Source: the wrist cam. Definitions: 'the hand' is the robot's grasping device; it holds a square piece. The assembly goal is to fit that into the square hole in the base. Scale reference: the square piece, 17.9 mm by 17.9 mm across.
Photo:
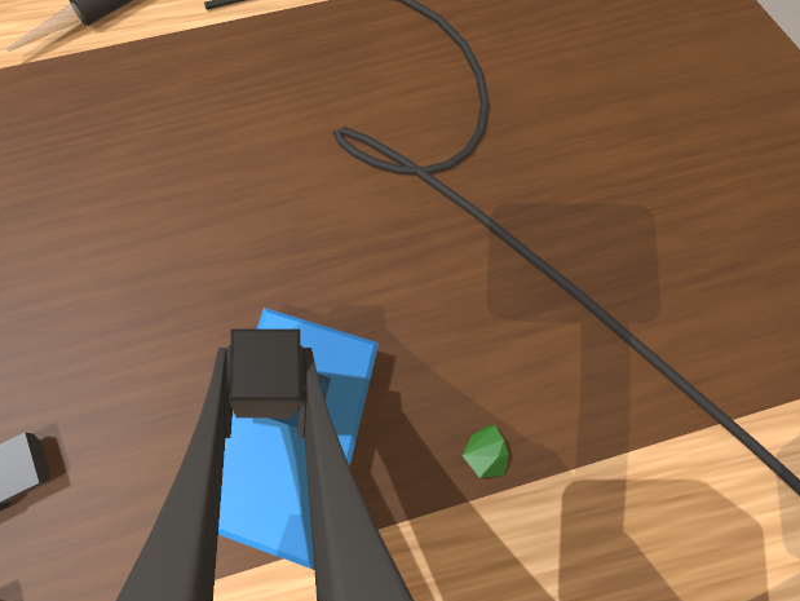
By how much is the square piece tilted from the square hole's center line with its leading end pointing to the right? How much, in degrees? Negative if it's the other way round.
-1

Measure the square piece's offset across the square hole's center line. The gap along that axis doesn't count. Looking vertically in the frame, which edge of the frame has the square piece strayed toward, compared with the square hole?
The top edge

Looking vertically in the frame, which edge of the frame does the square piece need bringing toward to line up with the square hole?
The bottom edge

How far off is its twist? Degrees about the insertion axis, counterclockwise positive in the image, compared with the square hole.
+18

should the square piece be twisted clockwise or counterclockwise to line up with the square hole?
clockwise

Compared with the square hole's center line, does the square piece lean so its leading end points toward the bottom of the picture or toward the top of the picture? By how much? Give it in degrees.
0°

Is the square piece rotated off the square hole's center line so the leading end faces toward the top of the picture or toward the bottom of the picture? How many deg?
0°

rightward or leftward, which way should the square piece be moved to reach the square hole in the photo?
rightward

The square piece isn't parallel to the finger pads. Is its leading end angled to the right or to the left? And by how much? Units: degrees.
left, 1°
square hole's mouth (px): (296, 396)
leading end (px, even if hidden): (263, 390)
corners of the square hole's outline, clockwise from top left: (277, 360), (331, 377), (316, 434), (261, 415)
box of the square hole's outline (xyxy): [261, 360, 331, 434]
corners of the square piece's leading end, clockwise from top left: (240, 365), (287, 366), (288, 415), (239, 415)
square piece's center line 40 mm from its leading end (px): (265, 369)
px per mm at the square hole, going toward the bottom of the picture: 3.0
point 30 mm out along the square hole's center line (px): (300, 383)
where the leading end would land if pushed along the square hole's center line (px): (264, 393)
